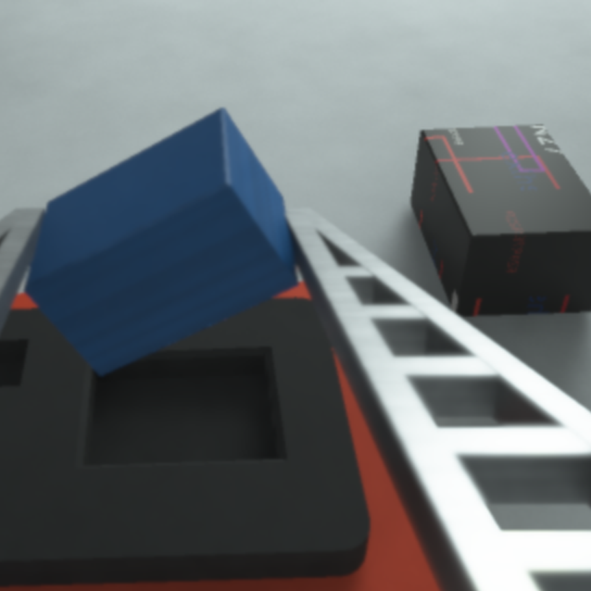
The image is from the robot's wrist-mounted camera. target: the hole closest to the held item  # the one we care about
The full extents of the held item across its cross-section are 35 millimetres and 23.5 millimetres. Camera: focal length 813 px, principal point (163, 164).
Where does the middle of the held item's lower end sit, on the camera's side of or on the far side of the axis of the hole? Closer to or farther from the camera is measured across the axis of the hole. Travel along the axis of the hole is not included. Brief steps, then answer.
Bottom at (196, 284), hole at (179, 403)
Gap along the axis ≈ 38.7 mm
Pushed straight in, it lands at (204, 434)
Its miss has a component of 32.3 px towards the camera
Scale that way ≈ 4.27 px/mm
Offset = 32.3 / 4.27 = 7.6 mm
Answer: camera's side
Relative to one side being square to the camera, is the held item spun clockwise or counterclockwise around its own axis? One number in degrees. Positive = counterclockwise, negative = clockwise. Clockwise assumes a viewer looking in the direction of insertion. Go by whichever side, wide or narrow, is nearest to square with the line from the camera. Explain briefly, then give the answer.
Across its bottom, its midline runs from (109, 325) to (289, 240)
Square to the camera, that would run from (112, 349) to (278, 220)
So it's rolled about 22° clockwise
Answer: -22
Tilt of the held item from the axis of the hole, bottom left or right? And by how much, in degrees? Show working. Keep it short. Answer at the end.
Bottom at (196, 284)
20 mm back along its center line: (128, 196)
If it were straight, that would be at (191, 185)
The difference has a component of 63.7 px left
At about 6.63 px/mm, that's 63.7 / 6.63 = 9.6 mm
Its top leans asin(9.6 / 20) = 29° that way, so its bottom points right
Answer: right, 29 degrees
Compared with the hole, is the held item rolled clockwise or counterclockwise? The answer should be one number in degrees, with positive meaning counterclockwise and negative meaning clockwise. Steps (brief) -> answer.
Across its bottom, its midline runs from (109, 325) to (289, 240)
Matched to the hole, that would run from (109, 325) to (289, 240)
So it's rolled about 0°
Answer: 0
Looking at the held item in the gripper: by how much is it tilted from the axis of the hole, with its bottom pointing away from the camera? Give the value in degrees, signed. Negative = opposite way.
-6
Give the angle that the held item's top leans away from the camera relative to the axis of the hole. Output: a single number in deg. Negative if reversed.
6
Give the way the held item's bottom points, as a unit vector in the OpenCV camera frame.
[0.54, 0.74, 0.41]
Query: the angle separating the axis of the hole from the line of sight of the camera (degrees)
39 degrees
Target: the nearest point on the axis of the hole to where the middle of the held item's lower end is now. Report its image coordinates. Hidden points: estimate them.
(168, 255)
